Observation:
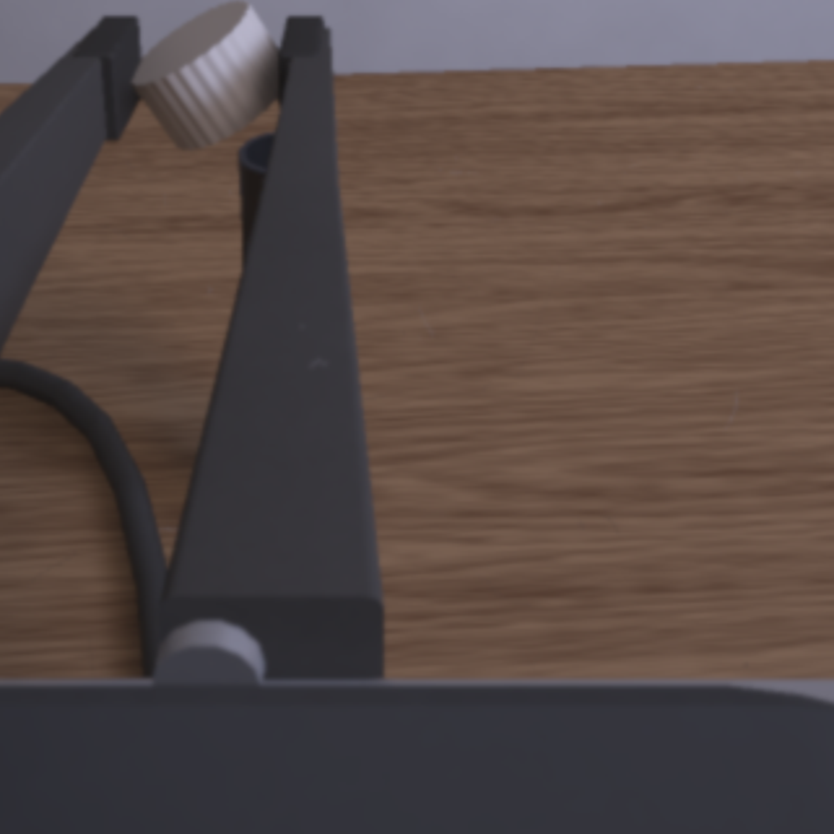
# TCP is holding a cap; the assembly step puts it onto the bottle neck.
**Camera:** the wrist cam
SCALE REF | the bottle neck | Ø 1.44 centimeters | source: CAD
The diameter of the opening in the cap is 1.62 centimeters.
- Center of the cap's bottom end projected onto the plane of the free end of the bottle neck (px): [237, 187]
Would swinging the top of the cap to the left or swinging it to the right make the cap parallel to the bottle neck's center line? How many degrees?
29° right
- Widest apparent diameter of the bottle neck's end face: 83 px
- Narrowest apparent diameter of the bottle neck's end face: 43 px
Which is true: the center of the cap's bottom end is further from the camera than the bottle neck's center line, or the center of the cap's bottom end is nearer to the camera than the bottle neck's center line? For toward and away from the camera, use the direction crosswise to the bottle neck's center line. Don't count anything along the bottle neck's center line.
Nearer
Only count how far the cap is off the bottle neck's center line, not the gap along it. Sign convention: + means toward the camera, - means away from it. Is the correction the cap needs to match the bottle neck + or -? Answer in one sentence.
The correction is -.
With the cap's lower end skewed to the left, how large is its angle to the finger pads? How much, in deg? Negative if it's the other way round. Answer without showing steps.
-30
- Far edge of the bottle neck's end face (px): [277, 130]
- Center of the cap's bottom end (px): [233, 105]
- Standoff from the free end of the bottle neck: 15 mm
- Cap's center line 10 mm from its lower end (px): [199, 55]
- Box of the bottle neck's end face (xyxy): [237, 130, 320, 173]
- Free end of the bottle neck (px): [278, 151]
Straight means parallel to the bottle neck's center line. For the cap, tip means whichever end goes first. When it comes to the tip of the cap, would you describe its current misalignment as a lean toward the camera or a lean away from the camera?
Toward
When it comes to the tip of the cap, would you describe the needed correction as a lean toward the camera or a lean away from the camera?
Away
